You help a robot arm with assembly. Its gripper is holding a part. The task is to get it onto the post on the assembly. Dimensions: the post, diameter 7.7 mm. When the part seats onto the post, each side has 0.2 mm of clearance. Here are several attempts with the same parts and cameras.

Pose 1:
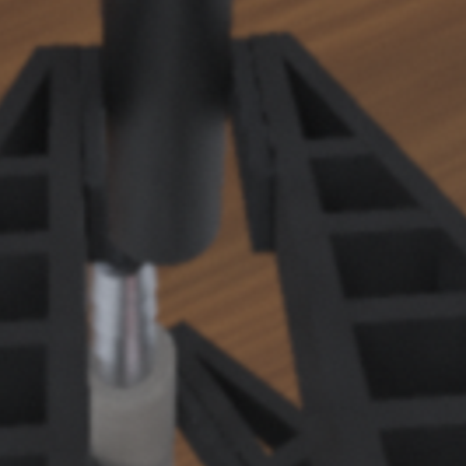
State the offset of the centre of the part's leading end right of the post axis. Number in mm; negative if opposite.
4.6
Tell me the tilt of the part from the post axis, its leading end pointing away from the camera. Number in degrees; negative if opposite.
0
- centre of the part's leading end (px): (164, 216)
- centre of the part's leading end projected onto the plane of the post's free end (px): (163, 236)

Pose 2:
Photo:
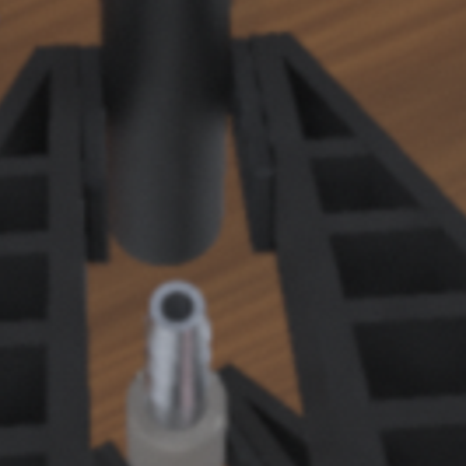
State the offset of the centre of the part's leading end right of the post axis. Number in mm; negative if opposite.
-1.3
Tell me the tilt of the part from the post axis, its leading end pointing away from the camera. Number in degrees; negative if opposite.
0
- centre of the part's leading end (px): (165, 217)
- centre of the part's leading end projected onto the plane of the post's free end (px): (165, 305)

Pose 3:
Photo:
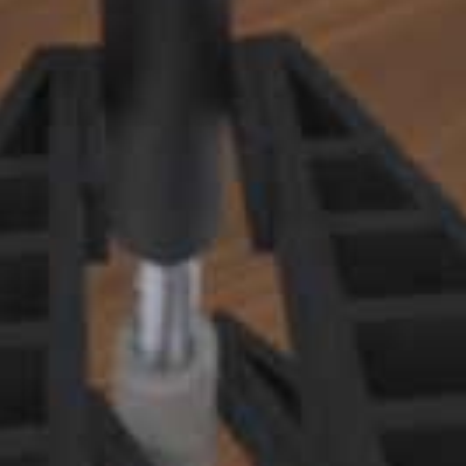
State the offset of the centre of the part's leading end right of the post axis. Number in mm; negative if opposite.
0.0
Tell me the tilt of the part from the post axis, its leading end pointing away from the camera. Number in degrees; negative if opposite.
0
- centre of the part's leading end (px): (165, 215)
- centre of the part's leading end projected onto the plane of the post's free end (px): (165, 241)

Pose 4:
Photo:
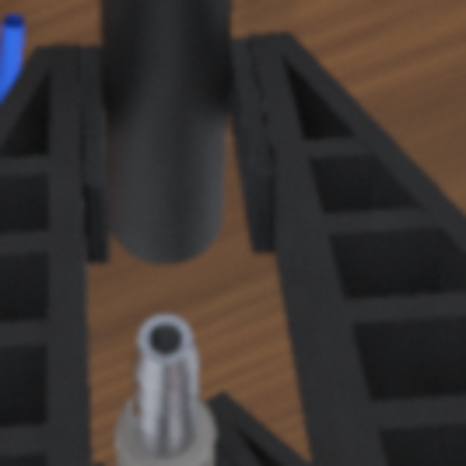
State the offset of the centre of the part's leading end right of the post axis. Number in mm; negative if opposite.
0.0
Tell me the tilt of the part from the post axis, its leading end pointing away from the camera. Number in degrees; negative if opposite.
0
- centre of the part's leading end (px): (165, 215)
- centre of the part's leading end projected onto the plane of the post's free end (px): (165, 324)

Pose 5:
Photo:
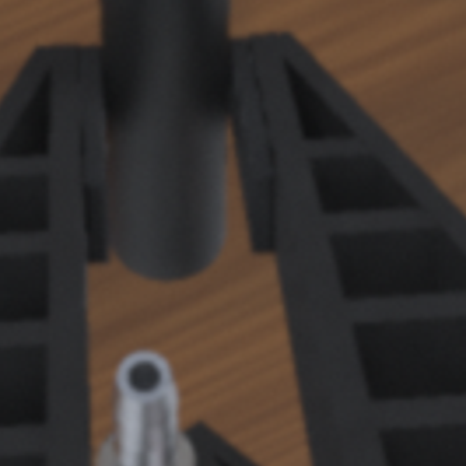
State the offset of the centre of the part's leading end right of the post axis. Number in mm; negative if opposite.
2.6
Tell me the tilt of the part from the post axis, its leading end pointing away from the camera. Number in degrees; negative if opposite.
-6
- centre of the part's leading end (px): (167, 234)
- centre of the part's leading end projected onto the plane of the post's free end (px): (167, 356)

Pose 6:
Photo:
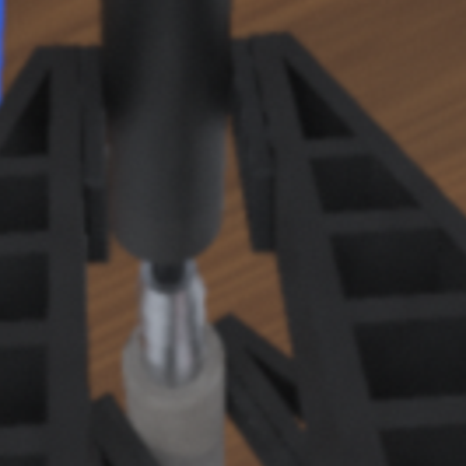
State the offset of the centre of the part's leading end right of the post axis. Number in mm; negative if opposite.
0.0
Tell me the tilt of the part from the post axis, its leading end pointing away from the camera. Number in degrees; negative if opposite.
-3
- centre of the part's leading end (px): (165, 215)
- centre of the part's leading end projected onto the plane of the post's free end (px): (168, 268)

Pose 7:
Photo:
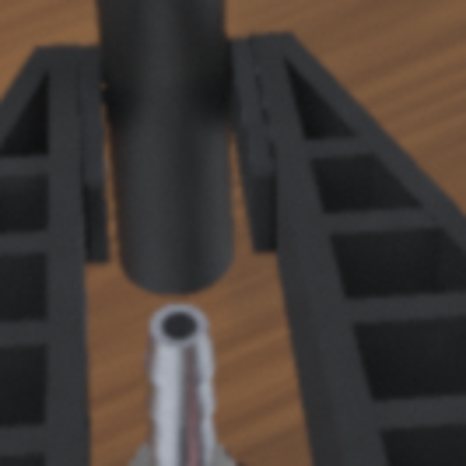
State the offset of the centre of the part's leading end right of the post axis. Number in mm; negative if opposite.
-0.1
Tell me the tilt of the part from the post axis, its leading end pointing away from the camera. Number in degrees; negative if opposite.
3
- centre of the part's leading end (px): (176, 252)
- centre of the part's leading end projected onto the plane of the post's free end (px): (177, 325)

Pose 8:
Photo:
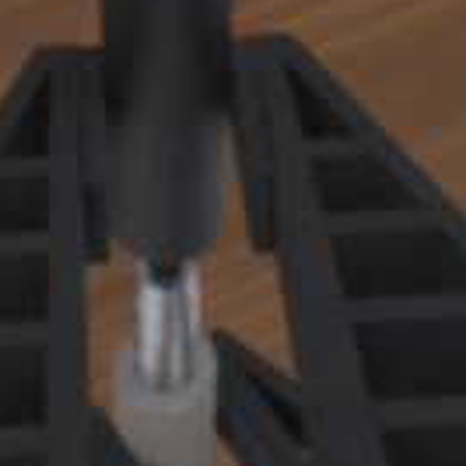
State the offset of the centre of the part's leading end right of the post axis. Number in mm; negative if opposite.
0.0
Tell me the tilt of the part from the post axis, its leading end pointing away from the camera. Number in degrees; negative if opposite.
0
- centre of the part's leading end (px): (165, 215)
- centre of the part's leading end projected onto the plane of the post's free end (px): (165, 265)
